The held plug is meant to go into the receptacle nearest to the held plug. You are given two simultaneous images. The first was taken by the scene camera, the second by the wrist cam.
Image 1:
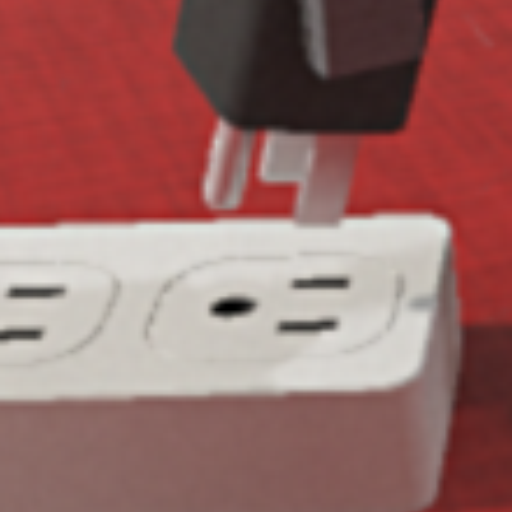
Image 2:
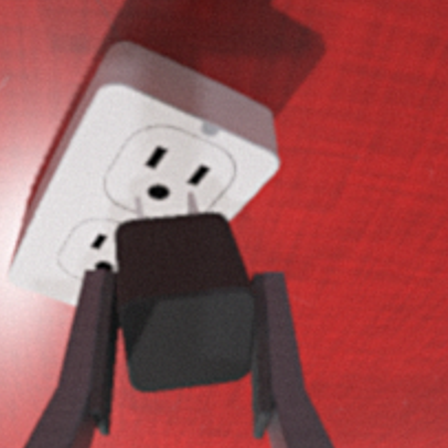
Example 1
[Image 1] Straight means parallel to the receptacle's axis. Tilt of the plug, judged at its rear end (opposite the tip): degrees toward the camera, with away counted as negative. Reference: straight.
5°
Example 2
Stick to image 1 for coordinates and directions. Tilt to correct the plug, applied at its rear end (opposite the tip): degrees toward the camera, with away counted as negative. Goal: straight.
-5°
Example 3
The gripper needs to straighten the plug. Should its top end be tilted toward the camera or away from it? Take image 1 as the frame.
away
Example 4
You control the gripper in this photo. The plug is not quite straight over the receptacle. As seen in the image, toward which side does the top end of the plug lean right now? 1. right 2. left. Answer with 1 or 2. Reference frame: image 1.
1
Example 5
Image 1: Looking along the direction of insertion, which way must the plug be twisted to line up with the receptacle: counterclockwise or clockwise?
clockwise
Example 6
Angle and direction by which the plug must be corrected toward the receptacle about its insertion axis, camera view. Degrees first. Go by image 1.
29° clockwise
